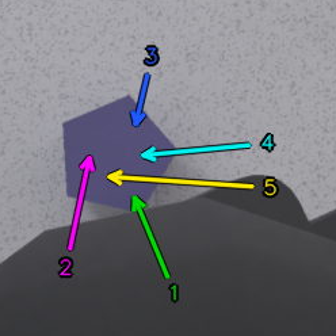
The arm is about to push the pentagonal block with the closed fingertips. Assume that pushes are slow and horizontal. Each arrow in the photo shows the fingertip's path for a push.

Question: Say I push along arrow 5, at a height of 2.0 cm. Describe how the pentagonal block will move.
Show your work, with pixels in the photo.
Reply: The push goes from (252, 186) to (109, 176).
In the photo, it goes mostly left.
The center of mass is at (118, 157).
The push's line passes below the center of mass.
Pushing left, below the center of mass, turns it clockwise.
Answer: It slides, and turns clockwise by about 35° (seen from above).
